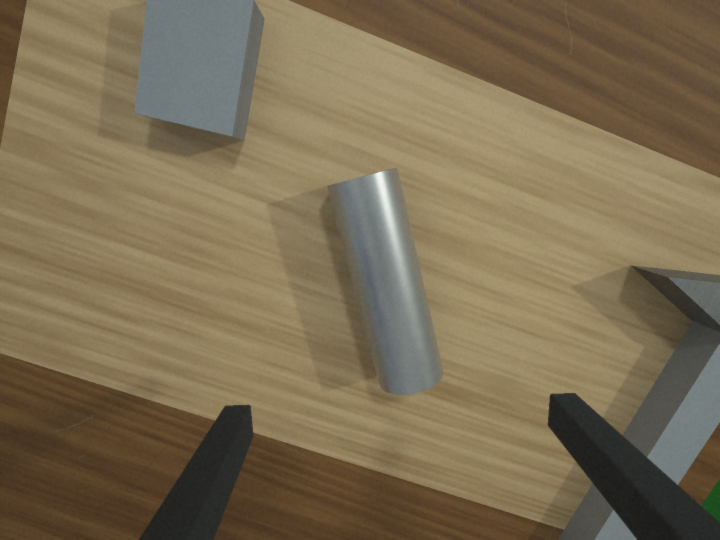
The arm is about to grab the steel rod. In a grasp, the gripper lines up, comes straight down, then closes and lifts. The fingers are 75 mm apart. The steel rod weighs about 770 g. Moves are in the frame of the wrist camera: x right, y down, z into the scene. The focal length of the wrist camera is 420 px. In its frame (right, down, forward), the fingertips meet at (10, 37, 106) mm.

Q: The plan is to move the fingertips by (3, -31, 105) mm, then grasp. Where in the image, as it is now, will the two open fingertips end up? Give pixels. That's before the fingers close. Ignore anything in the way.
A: (312, 284) and (461, 279)

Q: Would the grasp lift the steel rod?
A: Yes

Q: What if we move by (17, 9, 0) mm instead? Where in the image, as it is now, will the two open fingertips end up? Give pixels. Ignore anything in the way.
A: (321, 457) and (617, 446)

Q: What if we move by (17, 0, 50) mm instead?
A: (332, 372) and (533, 365)
